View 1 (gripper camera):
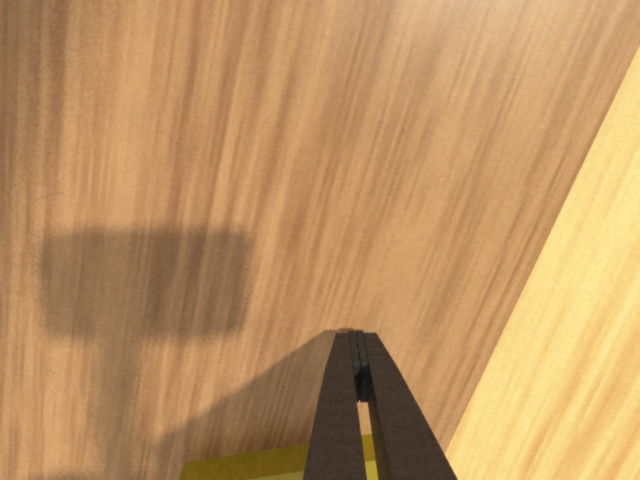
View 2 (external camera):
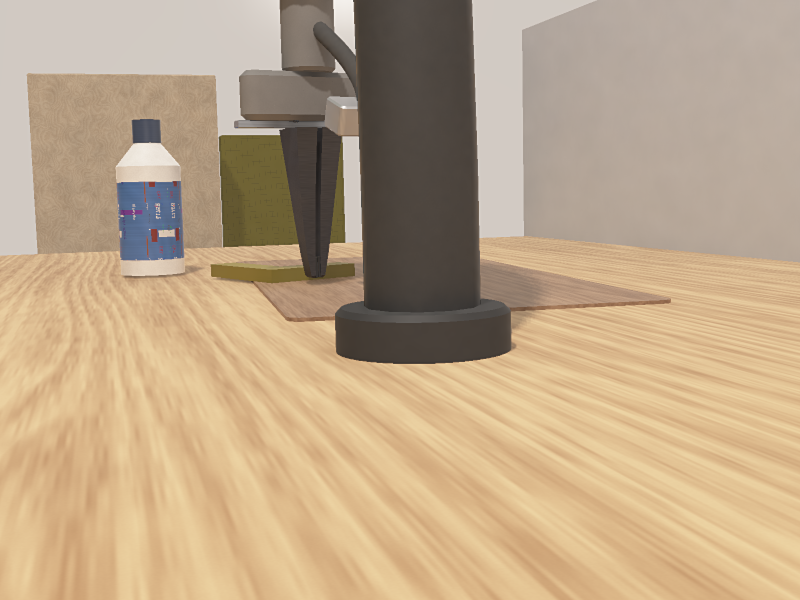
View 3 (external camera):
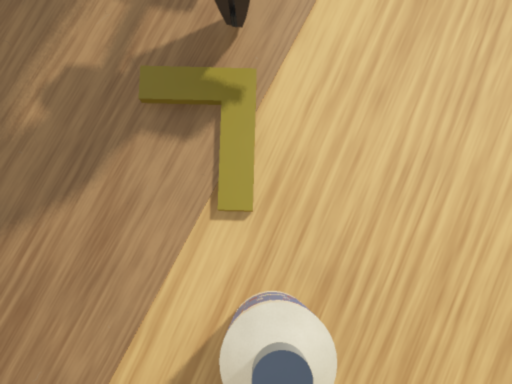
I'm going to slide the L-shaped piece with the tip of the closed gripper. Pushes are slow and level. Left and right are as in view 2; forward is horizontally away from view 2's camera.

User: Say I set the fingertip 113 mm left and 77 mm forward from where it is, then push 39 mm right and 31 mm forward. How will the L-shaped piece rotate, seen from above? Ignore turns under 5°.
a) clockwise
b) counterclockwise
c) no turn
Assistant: a
